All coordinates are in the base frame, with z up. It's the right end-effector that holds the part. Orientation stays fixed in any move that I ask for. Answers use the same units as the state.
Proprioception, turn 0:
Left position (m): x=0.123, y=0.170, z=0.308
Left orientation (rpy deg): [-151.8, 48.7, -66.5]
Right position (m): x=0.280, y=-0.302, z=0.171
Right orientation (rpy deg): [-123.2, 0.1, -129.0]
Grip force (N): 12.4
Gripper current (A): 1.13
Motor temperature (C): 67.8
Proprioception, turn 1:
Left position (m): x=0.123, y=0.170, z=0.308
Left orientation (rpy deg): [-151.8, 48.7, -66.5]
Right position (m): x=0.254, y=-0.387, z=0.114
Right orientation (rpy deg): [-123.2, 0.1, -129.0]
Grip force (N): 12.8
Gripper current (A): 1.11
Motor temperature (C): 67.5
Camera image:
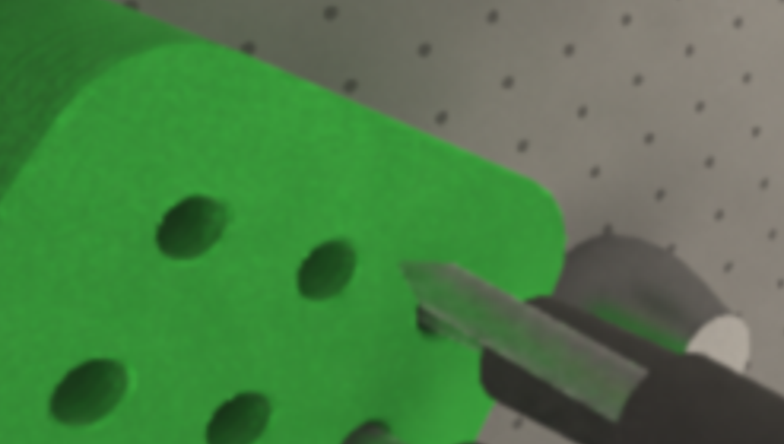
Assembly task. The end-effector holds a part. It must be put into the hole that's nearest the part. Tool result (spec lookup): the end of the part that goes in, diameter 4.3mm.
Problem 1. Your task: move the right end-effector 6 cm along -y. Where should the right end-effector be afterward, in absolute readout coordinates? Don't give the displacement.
x=0.254, y=-0.447, z=0.114
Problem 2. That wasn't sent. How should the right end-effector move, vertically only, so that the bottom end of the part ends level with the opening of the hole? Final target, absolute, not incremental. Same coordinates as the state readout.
x=0.254, y=-0.387, z=0.105
